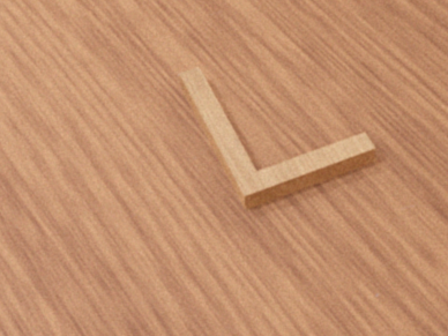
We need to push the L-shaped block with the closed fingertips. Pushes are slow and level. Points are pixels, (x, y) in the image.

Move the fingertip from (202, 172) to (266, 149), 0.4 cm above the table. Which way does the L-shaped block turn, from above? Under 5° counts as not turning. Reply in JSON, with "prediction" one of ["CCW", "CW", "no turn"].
{"prediction": "no turn"}
